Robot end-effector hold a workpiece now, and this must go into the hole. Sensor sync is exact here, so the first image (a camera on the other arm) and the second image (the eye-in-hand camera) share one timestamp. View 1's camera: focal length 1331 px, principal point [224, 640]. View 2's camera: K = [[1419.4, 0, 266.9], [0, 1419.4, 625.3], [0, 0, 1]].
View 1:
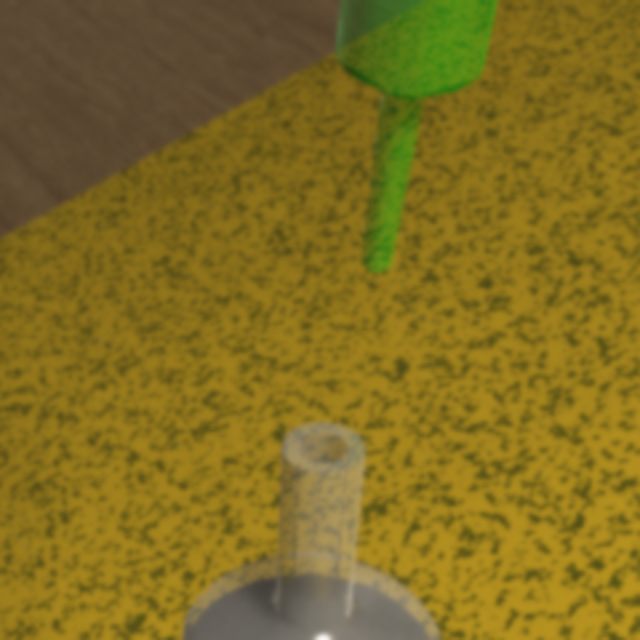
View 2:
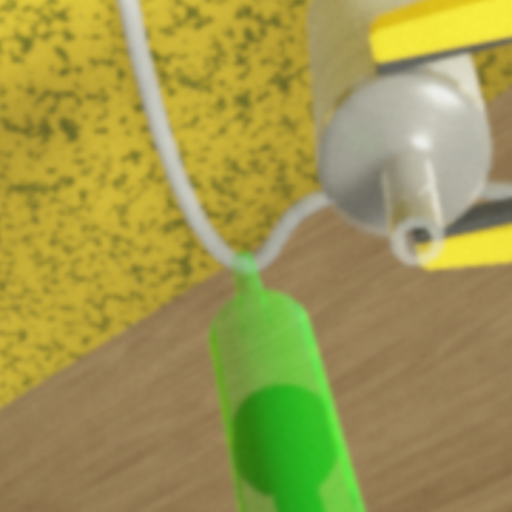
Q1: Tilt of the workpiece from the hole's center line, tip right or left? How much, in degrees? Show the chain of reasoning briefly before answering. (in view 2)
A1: Tip at [242, 261]
50 mm back along its center line: [286, 452]
If it were straight, that would be at [239, 481]
The difference has a component of 49.9 px right
At about 8.56 px/mm, that's 49.9 / 8.56 = 5.8 mm
Its back end leans asin(5.8 / 50) = 7° that way, so its tip points left
Final answer: 7 deg left

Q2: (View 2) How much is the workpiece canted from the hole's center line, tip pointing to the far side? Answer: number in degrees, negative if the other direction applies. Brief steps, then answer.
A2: Tip at [242, 261]
50 mm back along its center line: [286, 452]
If it were straight, that would be at [239, 481]
The difference has a component of 22.3 px to the near side
At about 6.82 px/mm, that's 22.3 / 6.82 = 3.3 mm
Its back end leans asin(3.3 / 50) = 4° that way, so its tip points to the far side
Final answer: 4

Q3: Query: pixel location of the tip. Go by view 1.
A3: [375, 263]

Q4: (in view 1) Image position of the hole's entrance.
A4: [323, 447]

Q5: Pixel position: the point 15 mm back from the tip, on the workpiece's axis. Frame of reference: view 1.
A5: [397, 130]

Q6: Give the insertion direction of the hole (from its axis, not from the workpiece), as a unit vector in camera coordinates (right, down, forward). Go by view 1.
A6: [0.00, 0.71, 0.71]

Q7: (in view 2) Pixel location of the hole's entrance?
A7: [417, 241]

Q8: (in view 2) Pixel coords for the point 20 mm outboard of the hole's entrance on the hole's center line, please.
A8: [429, 316]

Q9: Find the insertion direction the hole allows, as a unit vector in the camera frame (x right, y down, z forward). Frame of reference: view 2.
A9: [-0.01, -0.70, 0.71]

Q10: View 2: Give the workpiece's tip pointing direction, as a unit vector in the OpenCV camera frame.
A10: [-0.12, -0.64, 0.76]

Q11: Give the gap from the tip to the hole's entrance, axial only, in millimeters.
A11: 5.1

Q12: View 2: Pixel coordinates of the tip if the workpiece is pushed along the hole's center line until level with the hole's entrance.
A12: [242, 243]

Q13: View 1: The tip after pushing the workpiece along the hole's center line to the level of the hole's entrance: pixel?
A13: [371, 307]

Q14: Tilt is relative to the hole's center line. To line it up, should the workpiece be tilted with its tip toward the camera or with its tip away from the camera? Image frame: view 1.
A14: Tilt it 7° with its tip toward the camera.

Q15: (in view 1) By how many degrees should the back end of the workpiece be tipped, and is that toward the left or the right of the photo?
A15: 3°, toward the left.
